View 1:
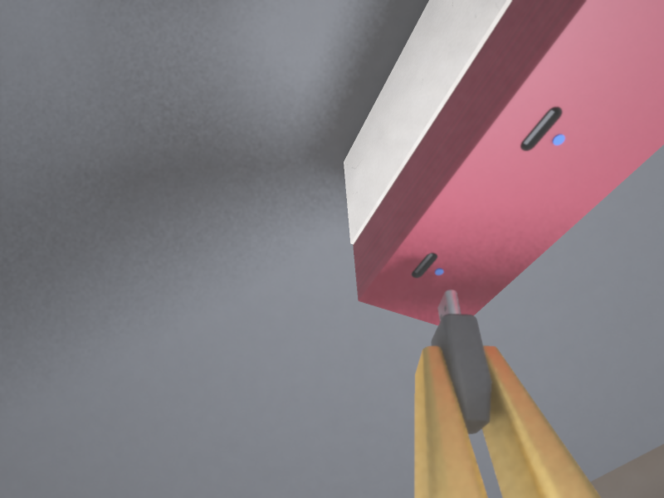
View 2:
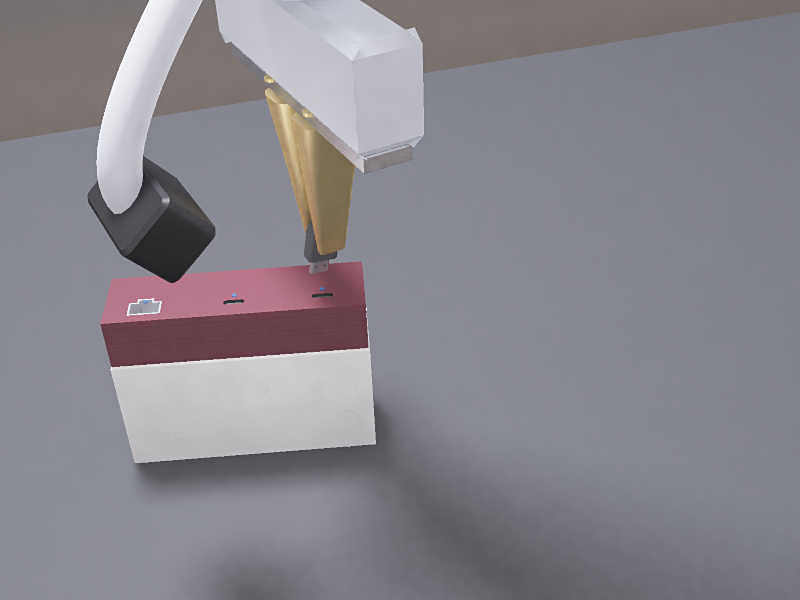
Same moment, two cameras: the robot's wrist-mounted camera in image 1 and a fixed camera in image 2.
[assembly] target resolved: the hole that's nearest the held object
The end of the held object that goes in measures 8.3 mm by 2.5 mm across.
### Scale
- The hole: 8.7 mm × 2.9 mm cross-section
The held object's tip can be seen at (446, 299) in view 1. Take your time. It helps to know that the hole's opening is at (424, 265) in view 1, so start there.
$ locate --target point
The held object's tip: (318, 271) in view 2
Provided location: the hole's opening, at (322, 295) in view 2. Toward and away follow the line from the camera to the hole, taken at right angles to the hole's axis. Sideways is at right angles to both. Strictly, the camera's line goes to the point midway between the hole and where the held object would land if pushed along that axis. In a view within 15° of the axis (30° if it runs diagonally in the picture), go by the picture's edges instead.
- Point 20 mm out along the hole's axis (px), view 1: (445, 335)
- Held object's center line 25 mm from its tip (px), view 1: (469, 423)
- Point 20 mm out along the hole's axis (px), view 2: (318, 255)
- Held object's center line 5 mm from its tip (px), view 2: (319, 261)
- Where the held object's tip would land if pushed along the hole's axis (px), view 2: (320, 291)
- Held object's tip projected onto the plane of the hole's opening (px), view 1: (435, 267)
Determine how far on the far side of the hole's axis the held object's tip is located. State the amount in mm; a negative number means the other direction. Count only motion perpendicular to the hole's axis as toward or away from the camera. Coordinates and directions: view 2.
+3
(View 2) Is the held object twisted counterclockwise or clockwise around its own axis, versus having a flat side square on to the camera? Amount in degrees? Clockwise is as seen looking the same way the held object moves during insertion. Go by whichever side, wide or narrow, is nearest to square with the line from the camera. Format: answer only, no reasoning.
Counterclockwise, 29 degrees
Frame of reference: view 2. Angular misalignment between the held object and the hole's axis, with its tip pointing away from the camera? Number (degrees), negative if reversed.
0
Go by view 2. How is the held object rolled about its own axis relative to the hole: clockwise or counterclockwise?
Counterclockwise
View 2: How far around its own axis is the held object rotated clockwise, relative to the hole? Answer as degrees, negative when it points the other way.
-25
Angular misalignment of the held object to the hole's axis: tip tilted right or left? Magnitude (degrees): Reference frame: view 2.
Left, 10 degrees
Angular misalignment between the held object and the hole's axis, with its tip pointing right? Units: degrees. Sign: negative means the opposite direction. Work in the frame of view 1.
+7
